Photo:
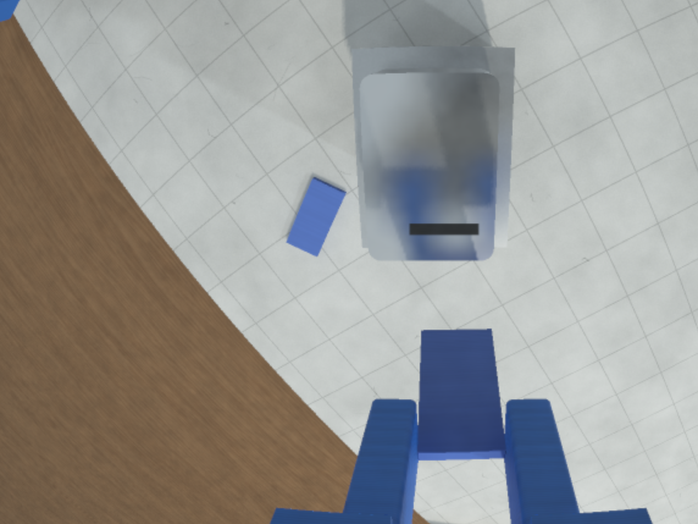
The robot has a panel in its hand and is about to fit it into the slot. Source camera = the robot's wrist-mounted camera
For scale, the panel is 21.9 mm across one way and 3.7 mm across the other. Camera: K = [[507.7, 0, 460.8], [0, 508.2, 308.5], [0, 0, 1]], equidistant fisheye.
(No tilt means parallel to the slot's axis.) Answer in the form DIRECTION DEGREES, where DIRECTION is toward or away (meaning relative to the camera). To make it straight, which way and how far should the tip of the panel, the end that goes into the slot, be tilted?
away 9
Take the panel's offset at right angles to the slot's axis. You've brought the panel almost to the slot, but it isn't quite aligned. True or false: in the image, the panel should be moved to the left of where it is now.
True
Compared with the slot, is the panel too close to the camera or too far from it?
Too far
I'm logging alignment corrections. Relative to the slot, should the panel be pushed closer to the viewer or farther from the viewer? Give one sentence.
It should be pushed closer to the viewer.
